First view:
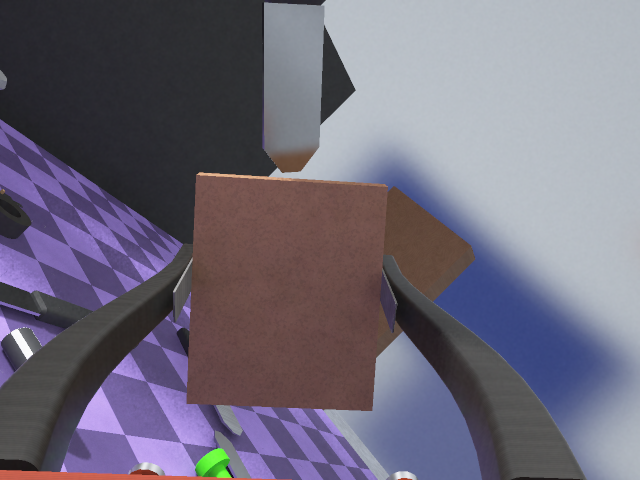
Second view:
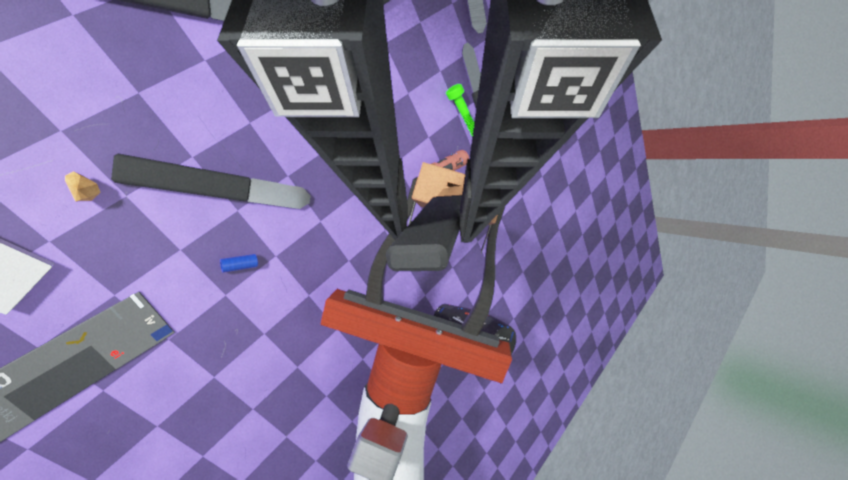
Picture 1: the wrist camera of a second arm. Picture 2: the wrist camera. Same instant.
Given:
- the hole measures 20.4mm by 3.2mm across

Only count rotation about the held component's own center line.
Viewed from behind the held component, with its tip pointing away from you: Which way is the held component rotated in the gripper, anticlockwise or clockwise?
Anticlockwise
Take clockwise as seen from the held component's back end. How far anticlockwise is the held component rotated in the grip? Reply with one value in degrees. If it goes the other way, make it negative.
6.1
